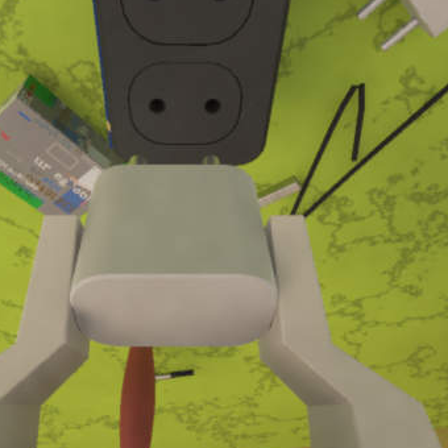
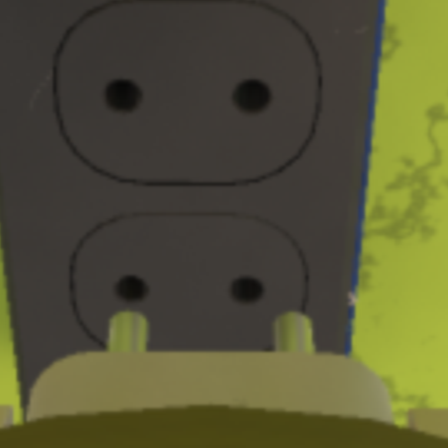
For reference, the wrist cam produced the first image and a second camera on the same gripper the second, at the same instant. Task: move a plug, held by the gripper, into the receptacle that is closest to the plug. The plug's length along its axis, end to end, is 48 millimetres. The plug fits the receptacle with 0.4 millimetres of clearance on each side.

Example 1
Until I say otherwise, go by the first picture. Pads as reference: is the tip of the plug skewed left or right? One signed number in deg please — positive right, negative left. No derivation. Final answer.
0

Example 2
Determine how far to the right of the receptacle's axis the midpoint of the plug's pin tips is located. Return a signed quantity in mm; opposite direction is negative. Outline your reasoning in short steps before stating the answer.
Tip at [174, 161], receptacle at [185, 106]
Gap along the axis ≈ 42.3 mm
Pushed straight in, it lands at [174, 87]
Its miss has a component of 10.2 px left
Scale that way ≈ 2.95 px/mm
Offset = 10.2 / 2.95 = 3.5 mm
Answer: -3.5

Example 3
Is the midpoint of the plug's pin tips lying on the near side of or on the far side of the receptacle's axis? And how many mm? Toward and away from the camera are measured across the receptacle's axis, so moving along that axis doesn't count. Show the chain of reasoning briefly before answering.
The first picture: tip at [174, 161], receptacle at [185, 106]
The second picture: tip at [210, 323], receptacle at [187, 96]
Let g be the gap along the axis, d the offset away from the first picture's camera, and s the offset to the right in the first picture
s ≈ -3.5 mm
In the first picture it looks 13.7 mm out along the axis: 0.47 g + 0.88 d + 0.02 s = 13.7
In the second picture it looks 26.3 mm out along the axis: 0.48 g - 0.87 d + 0.06 s = 26.3
Solving: g = 42.5 mm, d = -7.0 mm
Answer: 7.0 mm to the near side
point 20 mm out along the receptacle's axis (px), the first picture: [186, 137]
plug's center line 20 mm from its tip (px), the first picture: [174, 211]
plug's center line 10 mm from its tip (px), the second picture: [210, 383]
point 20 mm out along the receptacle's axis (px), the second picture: [183, 170]
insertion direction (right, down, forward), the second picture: [0.01, -0.55, 0.84]
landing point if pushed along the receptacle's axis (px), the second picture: [211, 136]
